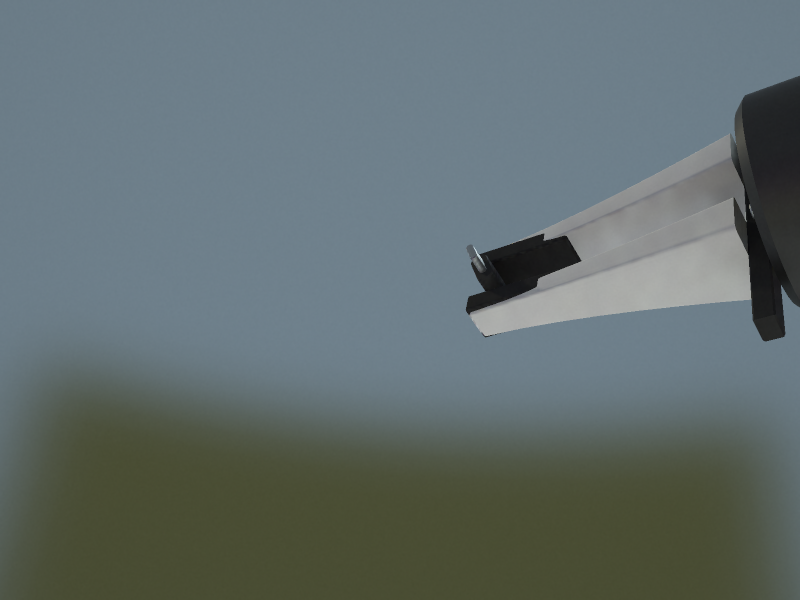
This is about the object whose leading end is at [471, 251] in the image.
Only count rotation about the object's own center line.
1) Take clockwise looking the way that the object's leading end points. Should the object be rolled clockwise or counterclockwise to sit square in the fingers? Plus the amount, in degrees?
counterclockwise, 23.2 degrees

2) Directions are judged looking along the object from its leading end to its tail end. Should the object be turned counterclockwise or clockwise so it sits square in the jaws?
clockwise
